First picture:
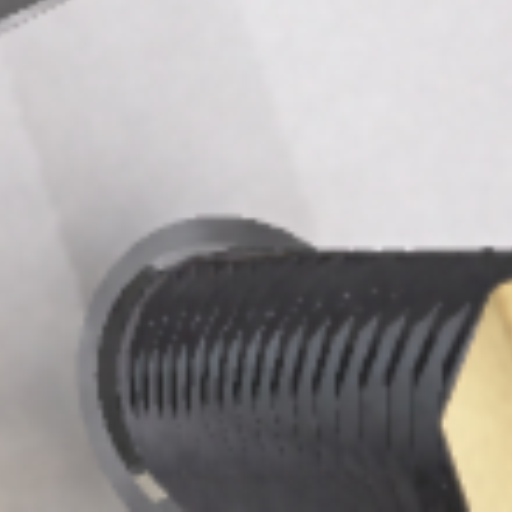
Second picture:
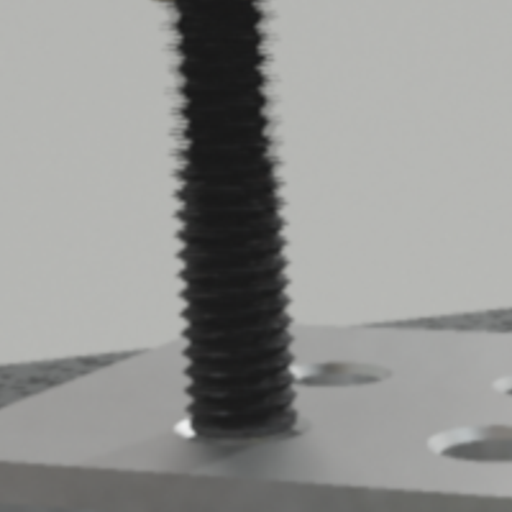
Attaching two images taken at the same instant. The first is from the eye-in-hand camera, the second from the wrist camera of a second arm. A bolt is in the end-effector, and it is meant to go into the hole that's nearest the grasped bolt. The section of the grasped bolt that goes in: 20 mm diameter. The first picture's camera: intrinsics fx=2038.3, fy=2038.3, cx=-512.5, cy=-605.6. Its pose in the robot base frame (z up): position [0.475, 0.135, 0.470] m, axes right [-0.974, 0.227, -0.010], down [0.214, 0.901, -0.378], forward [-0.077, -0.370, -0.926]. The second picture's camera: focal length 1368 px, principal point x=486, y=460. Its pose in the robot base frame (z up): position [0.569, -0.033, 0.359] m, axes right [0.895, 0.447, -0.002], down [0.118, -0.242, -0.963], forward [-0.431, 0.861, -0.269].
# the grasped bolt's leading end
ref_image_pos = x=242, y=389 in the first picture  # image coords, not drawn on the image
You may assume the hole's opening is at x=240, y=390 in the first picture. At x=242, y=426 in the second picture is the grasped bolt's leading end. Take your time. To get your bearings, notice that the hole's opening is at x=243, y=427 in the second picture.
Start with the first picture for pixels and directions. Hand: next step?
It's lined up and straight, so slide it straight in.
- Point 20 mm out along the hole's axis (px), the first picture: x=340, y=413
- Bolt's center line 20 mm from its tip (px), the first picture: x=343, y=408
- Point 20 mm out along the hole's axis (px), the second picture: x=238, y=315
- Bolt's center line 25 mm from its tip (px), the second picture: x=234, y=285
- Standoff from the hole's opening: 0 mm
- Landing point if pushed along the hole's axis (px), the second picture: x=243, y=427
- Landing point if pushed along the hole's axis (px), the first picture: x=241, y=389
